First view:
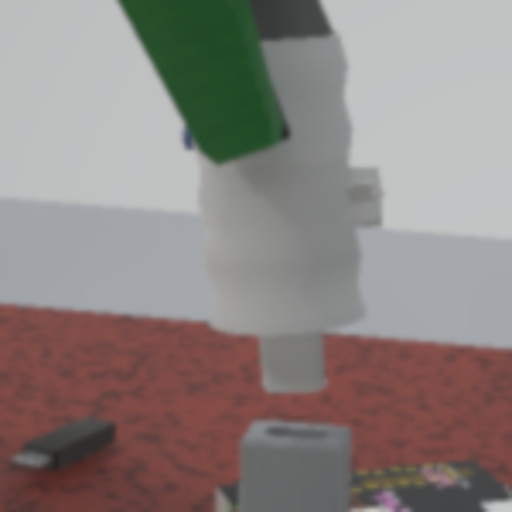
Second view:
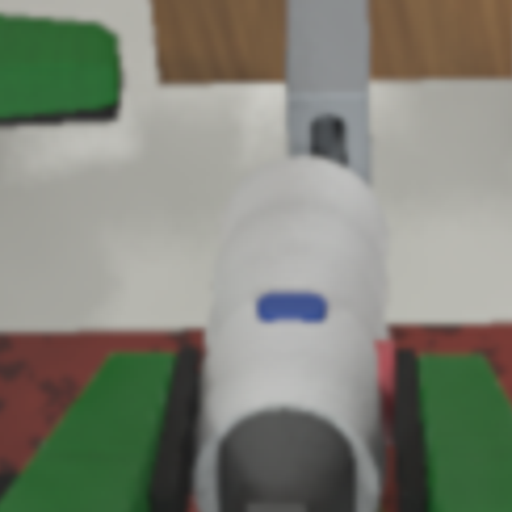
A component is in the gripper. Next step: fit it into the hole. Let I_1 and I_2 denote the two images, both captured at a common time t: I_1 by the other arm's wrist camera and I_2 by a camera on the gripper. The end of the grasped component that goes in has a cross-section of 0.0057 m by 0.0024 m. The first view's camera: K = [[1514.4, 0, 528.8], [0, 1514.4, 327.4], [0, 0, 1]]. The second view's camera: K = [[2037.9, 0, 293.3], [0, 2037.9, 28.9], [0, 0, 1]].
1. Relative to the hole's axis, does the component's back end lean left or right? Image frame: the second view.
left
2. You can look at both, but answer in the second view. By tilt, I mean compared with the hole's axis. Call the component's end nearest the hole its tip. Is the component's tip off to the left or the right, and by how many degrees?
The right, 2°
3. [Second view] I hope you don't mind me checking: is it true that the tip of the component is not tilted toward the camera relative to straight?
Yes
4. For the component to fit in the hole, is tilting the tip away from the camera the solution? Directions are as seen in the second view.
No
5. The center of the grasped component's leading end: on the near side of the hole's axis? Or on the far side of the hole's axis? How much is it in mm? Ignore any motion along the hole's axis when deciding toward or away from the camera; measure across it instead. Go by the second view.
0.0 mm
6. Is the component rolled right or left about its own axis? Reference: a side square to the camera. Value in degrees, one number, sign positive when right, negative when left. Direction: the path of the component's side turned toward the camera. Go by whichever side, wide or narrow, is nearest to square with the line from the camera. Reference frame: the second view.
-4
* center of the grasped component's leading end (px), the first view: [295, 388]
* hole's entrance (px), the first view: [296, 432]
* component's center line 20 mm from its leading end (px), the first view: [275, 174]
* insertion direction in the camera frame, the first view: [-0.06, 0.97, 0.25]
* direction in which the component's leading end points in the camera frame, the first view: [0.04, 0.96, 0.27]
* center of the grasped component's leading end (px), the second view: [307, 187]
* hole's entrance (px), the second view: [328, 146]
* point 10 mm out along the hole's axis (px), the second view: [327, 234]
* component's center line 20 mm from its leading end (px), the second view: [295, 360]
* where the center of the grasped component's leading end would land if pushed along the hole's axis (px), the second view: [308, 146]
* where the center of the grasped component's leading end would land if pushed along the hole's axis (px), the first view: [293, 437]
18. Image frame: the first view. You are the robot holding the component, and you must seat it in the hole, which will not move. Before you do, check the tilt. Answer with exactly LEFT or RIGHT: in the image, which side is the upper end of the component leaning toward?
LEFT
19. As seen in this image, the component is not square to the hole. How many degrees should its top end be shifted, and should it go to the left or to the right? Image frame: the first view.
6 degrees, to the right
